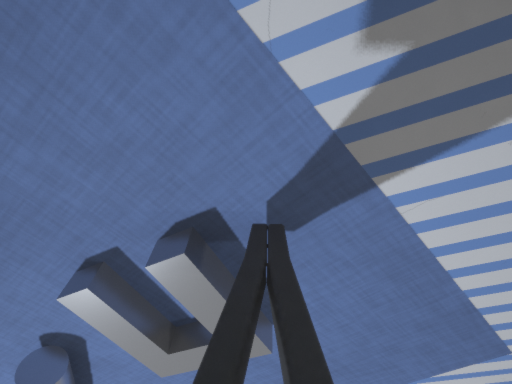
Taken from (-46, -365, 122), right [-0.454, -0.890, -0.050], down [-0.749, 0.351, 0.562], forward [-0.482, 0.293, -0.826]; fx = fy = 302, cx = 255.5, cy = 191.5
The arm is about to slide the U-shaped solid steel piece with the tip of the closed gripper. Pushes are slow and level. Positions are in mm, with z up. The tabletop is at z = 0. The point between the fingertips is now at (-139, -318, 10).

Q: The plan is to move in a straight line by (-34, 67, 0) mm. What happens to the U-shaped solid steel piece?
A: It slides along with almost no turn.

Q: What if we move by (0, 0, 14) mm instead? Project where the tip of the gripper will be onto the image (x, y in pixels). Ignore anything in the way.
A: (267, 260)
